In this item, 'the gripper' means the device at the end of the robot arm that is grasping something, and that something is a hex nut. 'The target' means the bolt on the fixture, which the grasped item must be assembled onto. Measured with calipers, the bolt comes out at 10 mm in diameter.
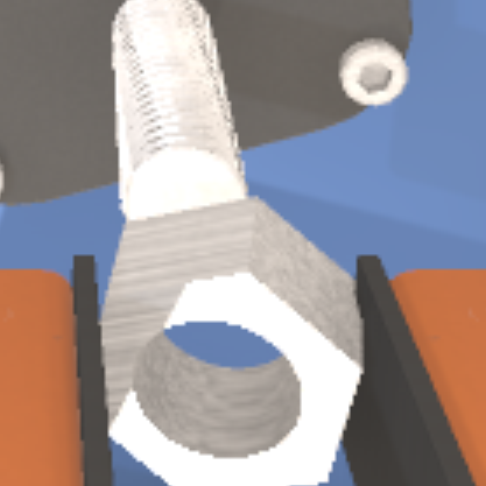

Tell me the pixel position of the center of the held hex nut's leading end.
[227, 304]
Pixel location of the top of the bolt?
[185, 206]
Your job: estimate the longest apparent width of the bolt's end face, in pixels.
125 px
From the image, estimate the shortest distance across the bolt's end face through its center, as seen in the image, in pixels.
109 px
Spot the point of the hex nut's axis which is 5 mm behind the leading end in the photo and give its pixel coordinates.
[221, 353]
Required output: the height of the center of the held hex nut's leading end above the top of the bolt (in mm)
11.6 mm
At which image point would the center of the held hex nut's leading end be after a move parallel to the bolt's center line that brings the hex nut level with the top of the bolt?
[211, 213]
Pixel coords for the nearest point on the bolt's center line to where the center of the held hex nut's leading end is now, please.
[198, 296]
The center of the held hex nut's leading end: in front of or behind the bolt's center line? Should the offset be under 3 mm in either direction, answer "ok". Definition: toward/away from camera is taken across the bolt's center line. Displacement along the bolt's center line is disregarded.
ok
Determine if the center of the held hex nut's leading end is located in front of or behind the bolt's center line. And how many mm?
Behind, 0.9 mm
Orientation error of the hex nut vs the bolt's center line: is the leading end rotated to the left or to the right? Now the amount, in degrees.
Right, 11 degrees
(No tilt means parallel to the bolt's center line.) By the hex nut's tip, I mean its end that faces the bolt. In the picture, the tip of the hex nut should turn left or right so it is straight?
left
